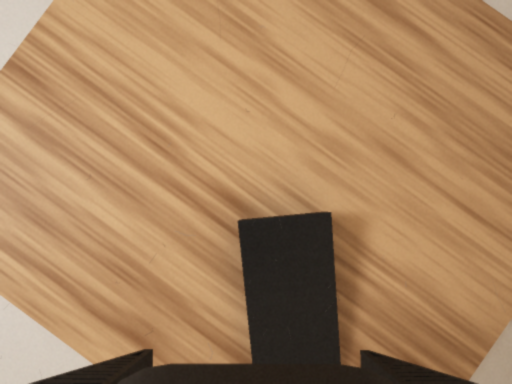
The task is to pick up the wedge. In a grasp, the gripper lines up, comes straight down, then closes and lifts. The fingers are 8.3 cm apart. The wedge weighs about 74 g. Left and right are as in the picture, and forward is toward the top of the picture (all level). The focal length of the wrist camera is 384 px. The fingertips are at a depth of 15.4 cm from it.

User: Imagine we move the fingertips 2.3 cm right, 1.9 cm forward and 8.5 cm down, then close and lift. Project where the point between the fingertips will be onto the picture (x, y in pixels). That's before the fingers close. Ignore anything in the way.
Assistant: (293, 275)

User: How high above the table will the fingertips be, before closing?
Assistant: 1.0 cm

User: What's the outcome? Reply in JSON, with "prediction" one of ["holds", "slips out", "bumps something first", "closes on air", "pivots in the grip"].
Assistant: {"prediction": "holds"}
